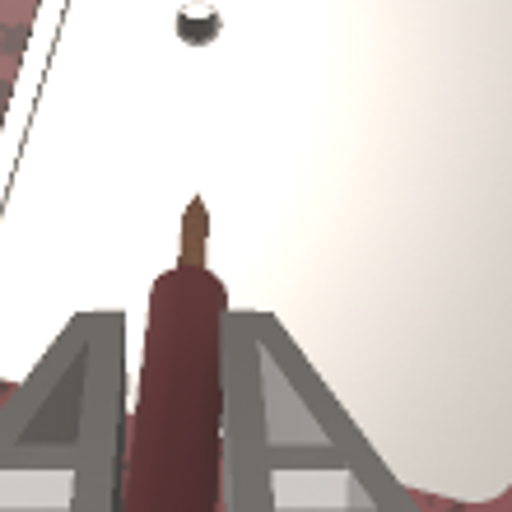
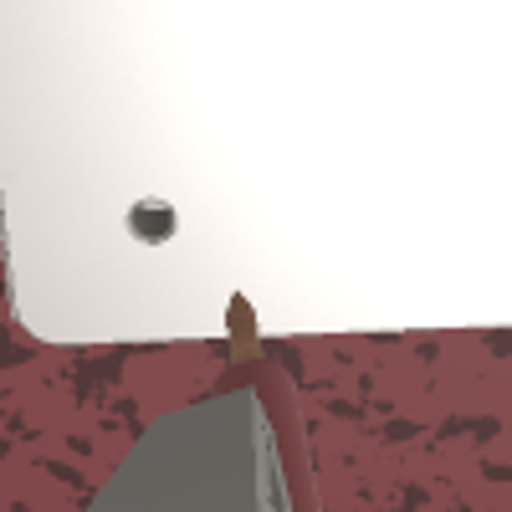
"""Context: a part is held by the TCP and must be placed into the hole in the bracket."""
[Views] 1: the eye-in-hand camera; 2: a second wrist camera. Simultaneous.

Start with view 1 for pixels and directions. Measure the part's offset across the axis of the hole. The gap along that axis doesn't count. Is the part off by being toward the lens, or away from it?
Away from the lens, 9.0 mm.

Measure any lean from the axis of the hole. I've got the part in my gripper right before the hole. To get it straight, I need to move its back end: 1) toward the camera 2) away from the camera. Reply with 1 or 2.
1

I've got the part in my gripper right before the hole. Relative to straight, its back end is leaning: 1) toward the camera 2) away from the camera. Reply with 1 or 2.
2

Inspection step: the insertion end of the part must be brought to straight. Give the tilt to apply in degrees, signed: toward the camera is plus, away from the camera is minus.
-4°

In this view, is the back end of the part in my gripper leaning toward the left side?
Yes

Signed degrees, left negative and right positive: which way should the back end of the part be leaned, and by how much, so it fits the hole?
+3°

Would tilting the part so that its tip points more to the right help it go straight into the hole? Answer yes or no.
no
